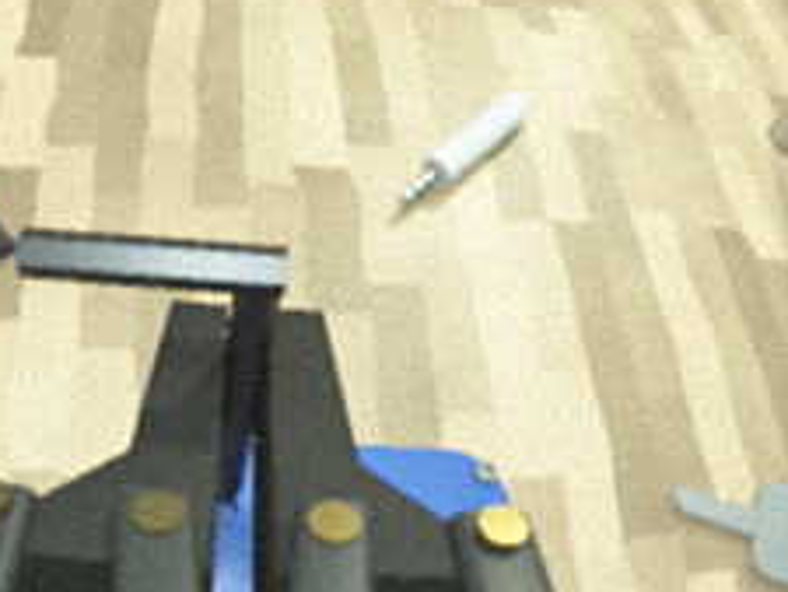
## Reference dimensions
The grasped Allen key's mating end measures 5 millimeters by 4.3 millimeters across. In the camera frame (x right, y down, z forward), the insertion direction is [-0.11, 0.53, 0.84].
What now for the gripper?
It's lined up and straight, so push it straight in.

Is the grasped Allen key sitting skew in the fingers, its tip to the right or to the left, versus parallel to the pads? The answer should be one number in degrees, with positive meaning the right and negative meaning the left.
0

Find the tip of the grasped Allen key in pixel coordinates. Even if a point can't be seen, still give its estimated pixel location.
(227, 488)

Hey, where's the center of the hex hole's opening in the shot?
(225, 507)

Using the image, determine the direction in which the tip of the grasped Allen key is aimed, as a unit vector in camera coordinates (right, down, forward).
[-0.12, 0.53, 0.84]

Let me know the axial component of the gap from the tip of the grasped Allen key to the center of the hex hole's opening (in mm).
10.8

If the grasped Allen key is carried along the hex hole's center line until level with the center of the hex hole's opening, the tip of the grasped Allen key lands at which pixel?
(225, 507)

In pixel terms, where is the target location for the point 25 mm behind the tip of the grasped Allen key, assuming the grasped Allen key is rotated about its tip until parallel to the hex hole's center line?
(234, 431)
